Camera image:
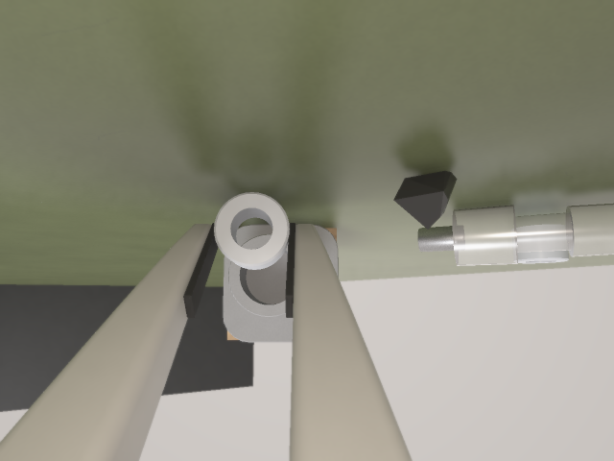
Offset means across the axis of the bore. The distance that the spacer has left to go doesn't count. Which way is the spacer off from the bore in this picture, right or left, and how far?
Left, 2.7 mm

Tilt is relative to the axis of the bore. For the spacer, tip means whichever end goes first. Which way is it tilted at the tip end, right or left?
left

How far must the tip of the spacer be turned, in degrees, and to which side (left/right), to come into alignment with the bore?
4 degrees, right

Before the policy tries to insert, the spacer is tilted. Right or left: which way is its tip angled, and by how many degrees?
Left, 4 degrees

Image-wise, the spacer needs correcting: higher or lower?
Lower

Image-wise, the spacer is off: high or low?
High

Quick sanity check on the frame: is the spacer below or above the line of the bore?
Above
